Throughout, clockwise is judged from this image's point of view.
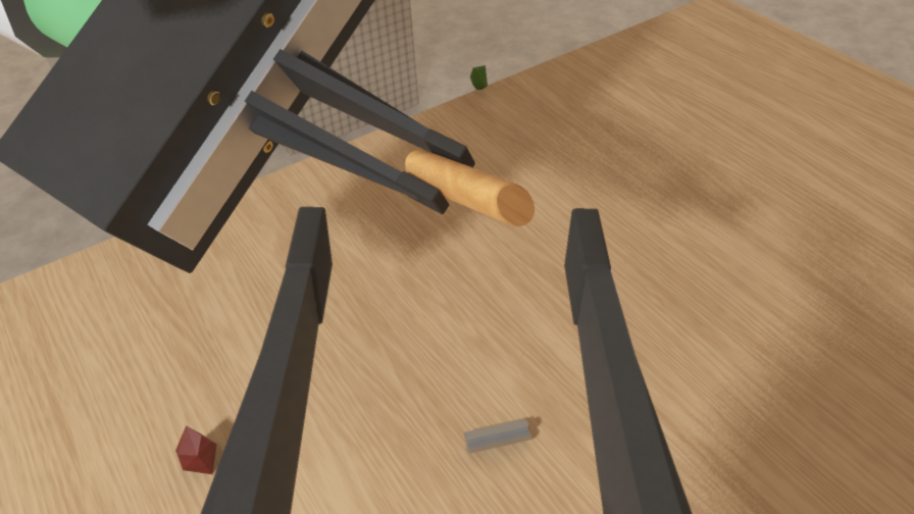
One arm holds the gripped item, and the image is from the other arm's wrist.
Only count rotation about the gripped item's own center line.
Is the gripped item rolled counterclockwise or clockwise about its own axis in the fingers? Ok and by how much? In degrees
Counterclockwise, 7.9°
